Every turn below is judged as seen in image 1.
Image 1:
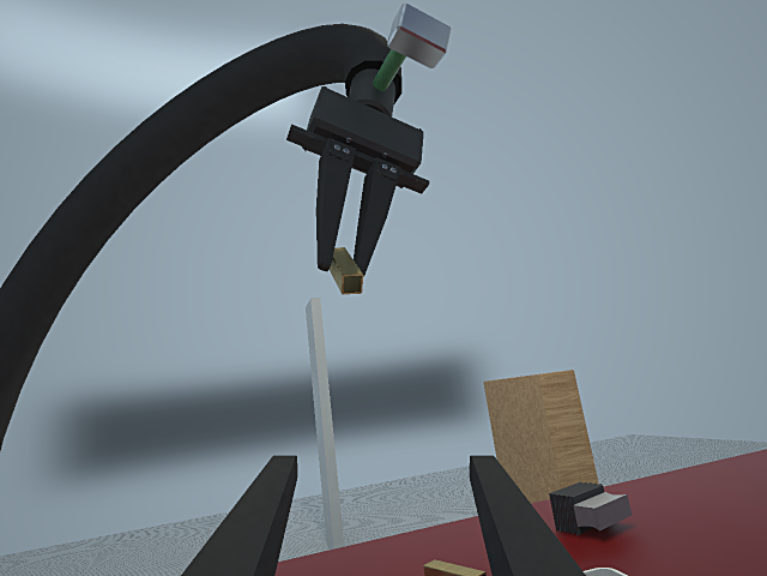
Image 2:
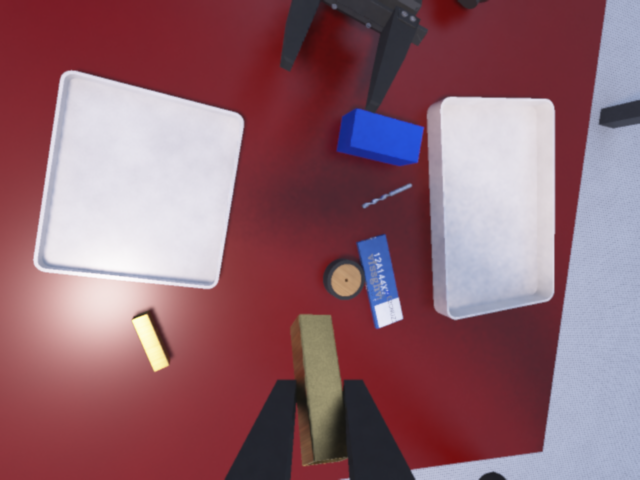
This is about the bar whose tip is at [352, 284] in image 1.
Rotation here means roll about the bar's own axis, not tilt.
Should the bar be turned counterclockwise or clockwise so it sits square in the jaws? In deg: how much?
clockwise, 18 degrees

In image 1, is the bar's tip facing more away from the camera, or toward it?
toward

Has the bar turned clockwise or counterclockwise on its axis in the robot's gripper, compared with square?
counterclockwise
